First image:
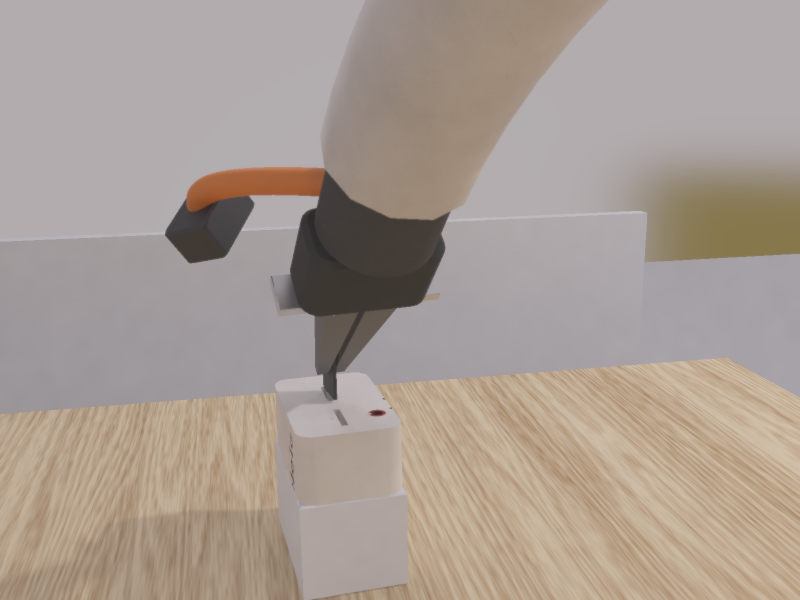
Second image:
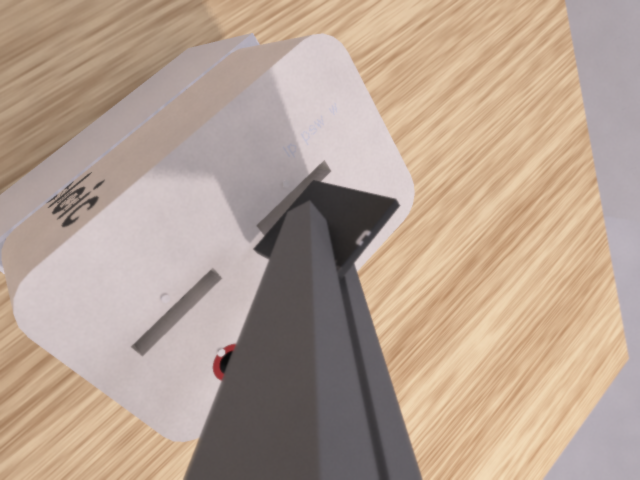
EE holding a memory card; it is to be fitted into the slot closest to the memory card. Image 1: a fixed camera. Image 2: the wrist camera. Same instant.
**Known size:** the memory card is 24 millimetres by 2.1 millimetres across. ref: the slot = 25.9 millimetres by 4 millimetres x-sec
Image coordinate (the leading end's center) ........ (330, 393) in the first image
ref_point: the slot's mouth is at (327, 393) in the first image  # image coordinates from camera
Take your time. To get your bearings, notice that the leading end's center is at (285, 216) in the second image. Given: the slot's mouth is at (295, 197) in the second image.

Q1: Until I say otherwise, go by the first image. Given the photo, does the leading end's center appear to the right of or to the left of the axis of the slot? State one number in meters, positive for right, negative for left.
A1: 0.0019

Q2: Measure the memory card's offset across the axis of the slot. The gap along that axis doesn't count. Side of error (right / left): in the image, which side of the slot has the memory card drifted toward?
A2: Right

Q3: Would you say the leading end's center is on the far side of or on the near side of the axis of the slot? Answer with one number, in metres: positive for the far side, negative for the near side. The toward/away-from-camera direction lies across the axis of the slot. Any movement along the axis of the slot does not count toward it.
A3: -0.0056

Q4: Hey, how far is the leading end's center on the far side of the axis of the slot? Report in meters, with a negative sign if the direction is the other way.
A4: -0.0056

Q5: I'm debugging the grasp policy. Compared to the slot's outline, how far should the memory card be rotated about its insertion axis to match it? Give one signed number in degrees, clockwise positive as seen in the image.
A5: 5°

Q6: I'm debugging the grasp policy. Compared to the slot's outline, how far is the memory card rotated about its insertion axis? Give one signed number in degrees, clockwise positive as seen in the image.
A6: -5°
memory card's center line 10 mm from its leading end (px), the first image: (329, 378)
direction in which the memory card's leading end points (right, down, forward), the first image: [0.01, 0.97, 0.25]
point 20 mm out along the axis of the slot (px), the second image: (340, 210)
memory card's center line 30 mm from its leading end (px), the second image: (358, 242)
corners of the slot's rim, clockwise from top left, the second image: (256, 225), (324, 159), (331, 171), (264, 236)
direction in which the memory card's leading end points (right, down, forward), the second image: [-0.56, -0.22, 0.80]
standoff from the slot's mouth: 0.0021 m
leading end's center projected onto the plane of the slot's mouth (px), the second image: (281, 214)
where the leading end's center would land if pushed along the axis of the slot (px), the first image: (330, 396)

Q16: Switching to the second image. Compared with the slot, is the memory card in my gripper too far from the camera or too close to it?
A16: It's too close to the camera.
